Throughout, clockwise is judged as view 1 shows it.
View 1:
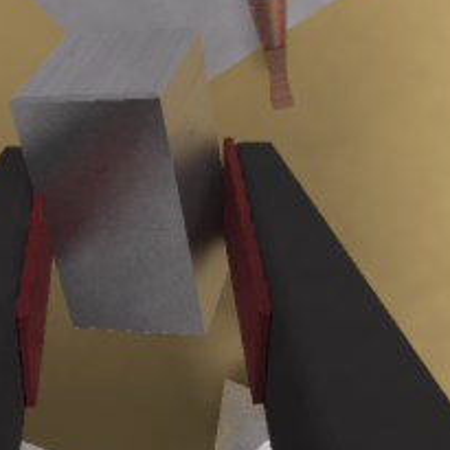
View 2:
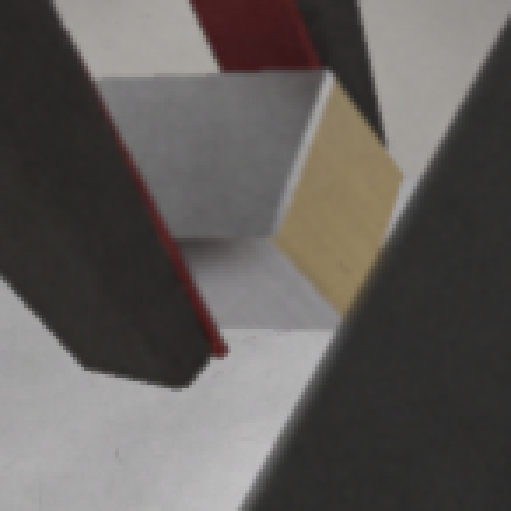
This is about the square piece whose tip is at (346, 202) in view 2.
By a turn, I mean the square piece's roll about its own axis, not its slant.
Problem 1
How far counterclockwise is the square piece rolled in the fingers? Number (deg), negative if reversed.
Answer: -17.9

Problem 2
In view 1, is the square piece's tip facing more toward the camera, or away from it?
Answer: away
